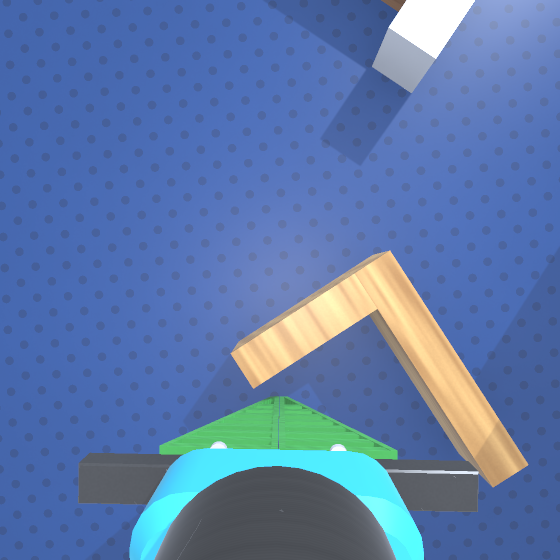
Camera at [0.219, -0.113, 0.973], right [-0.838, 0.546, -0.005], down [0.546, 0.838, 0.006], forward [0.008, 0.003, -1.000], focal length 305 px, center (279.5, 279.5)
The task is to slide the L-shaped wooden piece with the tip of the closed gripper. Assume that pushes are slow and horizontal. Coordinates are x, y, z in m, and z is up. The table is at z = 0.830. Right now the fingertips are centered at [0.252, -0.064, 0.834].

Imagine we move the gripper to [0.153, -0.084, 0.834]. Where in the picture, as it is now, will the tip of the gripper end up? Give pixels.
[439, 251]

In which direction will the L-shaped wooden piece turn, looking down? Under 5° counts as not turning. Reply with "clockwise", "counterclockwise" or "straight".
clockwise

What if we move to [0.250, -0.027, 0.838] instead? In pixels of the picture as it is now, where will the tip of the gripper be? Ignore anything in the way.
[328, 478]

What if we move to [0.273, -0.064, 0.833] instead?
[241, 431]
